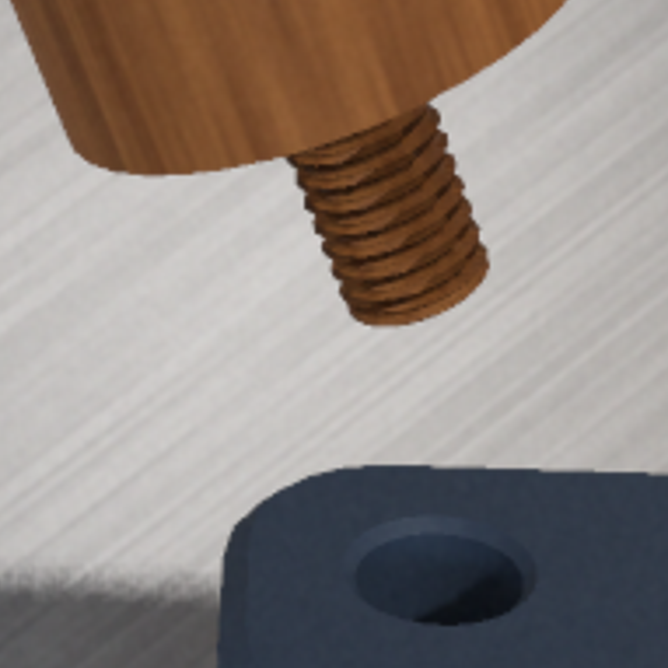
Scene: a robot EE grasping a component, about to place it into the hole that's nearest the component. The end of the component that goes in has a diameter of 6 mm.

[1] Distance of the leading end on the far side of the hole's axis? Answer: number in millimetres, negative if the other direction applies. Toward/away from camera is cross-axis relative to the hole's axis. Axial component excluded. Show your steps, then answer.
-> Leading end at (419, 288), hole at (440, 569)
Gap along the axis ≈ 12.9 mm
Pushed straight in, it lands at (405, 567)
Its miss has a component of 0.8 px toward the camera
Scale that way ≈ 13.37 px/mm
Offset = 0.8 / 13.37 = 0.1 mm
=> -0.1

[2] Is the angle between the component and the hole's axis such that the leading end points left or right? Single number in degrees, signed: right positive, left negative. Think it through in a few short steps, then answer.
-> Leading end at (419, 288)
10 mm back along its center line: (329, 49)
If it were straight, that would be at (432, 38)
The difference has a component of 102.2 px left
At about 27.72 px/mm, that's 102.2 / 27.72 = 3.7 mm
Its rear end leans asin(3.7 / 10) = 22° that way, so its leading end points right
=> +22

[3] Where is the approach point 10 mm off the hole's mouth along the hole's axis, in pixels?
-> (453, 356)

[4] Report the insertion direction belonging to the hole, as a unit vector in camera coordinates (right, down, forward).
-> [-0.07, 0.77, 0.64]

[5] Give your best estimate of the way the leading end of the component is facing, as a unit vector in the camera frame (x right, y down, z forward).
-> [0.30, 0.74, 0.60]

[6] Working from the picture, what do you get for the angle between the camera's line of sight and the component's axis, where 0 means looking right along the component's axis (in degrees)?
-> 65°

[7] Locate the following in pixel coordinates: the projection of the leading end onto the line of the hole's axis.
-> (457, 290)
